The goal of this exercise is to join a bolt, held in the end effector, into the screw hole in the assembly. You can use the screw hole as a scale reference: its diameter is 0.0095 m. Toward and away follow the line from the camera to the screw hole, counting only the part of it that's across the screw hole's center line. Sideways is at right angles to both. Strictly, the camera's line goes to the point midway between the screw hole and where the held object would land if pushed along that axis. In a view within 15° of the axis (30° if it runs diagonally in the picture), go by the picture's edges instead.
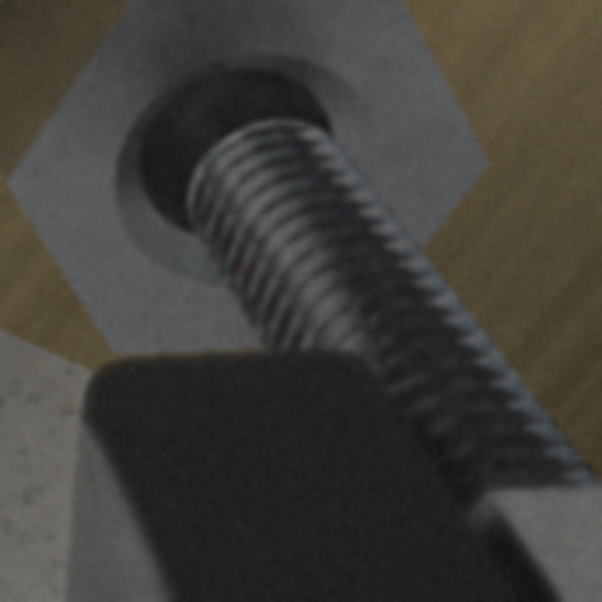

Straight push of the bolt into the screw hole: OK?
Yes. It's lined up and straight, so push it straight in.
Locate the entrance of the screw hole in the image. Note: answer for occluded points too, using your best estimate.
[247, 172]
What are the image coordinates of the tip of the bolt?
[268, 190]
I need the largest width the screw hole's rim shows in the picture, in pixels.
202 px
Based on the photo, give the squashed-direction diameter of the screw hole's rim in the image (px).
167 px
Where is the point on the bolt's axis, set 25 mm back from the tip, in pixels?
[529, 574]
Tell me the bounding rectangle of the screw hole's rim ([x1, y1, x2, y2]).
[149, 85, 347, 257]
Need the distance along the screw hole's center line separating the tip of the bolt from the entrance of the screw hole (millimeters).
3 mm
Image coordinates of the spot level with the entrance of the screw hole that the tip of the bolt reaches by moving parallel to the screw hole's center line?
[248, 161]
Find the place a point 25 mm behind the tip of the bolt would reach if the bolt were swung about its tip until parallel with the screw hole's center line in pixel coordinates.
[530, 573]
